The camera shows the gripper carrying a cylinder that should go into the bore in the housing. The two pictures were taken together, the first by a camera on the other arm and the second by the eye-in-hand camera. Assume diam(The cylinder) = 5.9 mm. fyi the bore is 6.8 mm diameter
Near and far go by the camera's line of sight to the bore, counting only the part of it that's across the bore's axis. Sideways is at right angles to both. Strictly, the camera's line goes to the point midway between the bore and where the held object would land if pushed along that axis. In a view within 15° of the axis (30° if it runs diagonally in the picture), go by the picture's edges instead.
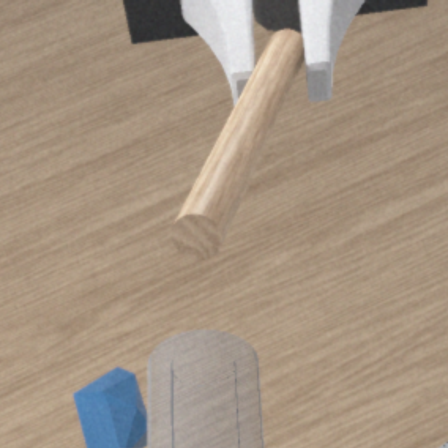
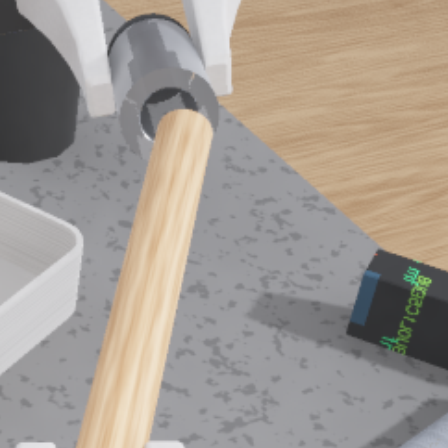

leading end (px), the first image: [196, 237]
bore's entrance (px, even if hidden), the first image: [203, 364]
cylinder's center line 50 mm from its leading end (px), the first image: [280, 64]
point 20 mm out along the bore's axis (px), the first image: [198, 227]
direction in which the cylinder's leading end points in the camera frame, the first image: [-0.27, 0.62, -0.73]
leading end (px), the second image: [184, 132]
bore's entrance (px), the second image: [169, 116]
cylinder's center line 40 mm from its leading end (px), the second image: [121, 404]
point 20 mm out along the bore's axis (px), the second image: [188, 177]
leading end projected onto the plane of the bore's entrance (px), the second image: [170, 89]
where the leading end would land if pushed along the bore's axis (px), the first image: [200, 345]
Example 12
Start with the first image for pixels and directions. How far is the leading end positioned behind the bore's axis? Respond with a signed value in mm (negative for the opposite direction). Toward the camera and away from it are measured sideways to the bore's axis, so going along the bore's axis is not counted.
-3.3
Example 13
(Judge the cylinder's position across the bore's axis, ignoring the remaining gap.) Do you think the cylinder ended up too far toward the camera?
Yes
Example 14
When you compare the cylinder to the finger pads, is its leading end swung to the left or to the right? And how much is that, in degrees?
left, 12°
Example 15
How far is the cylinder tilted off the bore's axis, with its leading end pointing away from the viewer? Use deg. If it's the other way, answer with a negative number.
-16
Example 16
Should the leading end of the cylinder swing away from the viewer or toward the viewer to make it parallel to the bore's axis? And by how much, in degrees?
away, 16°
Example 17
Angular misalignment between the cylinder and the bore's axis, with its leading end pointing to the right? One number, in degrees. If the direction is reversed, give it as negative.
-15
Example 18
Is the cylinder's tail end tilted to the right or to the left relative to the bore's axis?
right
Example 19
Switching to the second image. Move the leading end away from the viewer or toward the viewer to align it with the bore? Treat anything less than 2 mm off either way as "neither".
away
